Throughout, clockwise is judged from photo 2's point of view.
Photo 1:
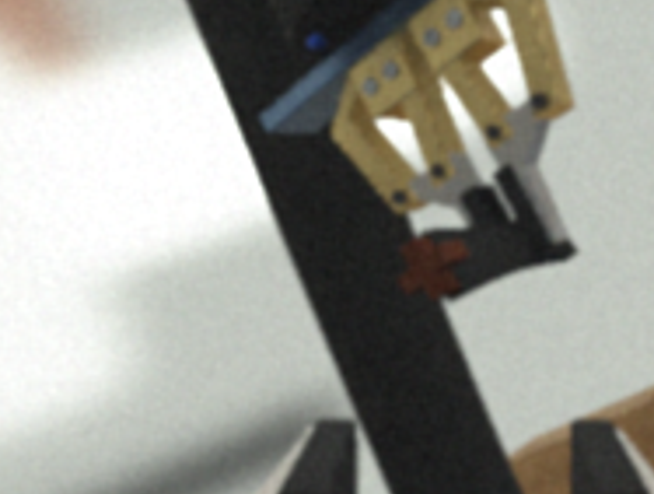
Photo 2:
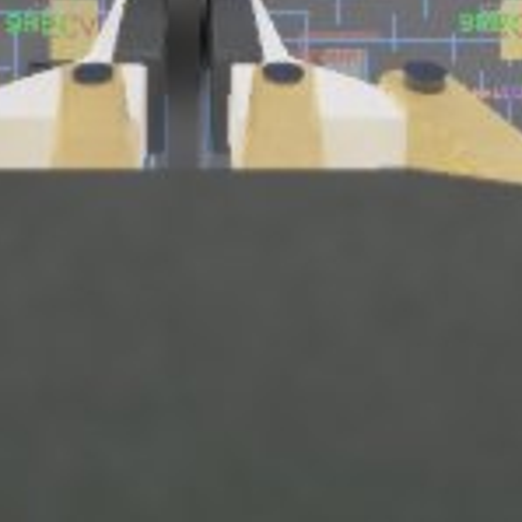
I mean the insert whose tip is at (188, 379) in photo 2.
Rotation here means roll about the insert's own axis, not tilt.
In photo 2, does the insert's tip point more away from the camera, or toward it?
Away
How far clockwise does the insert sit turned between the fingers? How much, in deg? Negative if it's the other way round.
7
